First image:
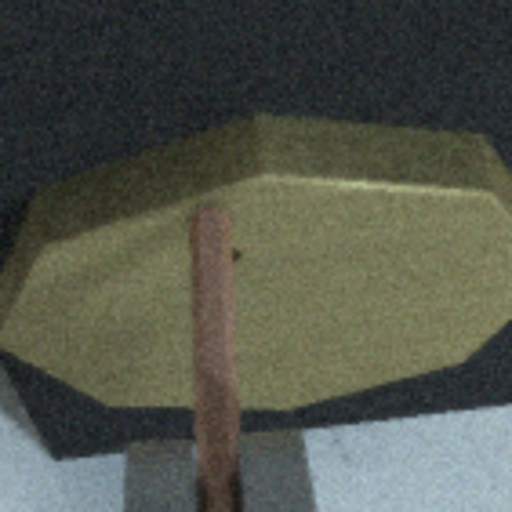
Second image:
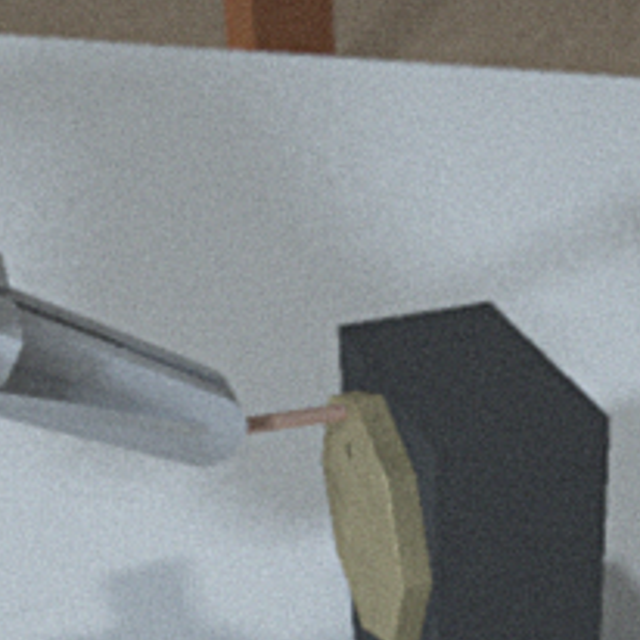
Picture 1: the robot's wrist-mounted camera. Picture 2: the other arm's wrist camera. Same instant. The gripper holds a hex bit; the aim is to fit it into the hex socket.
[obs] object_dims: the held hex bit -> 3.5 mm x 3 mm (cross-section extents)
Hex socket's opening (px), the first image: (219, 256)
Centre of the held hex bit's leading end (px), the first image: (210, 214)
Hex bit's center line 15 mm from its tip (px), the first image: (216, 386)
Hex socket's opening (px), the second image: (348, 449)
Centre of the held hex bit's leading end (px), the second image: (345, 411)
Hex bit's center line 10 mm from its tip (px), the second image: (295, 418)
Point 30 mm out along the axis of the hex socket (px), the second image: (200, 476)
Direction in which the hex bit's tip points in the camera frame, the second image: [0.96, -0.14, 0.23]
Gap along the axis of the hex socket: 0.2 mm
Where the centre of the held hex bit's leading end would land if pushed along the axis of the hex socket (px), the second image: (346, 411)
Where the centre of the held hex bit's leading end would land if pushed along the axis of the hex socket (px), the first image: (209, 211)
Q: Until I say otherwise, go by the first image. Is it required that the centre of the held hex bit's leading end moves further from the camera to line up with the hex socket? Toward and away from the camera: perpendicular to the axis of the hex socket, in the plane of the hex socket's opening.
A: Yes
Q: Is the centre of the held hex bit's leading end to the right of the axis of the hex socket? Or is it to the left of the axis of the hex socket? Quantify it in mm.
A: 0.4 mm left
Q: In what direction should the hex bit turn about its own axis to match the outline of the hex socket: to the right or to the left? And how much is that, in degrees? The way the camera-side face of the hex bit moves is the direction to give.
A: Can't tell exactly from this view: somewhere between 26° left and 14° right. I'd look again from closer, or from another side.
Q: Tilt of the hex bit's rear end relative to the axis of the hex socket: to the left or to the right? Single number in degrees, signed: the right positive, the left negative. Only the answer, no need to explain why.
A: -4
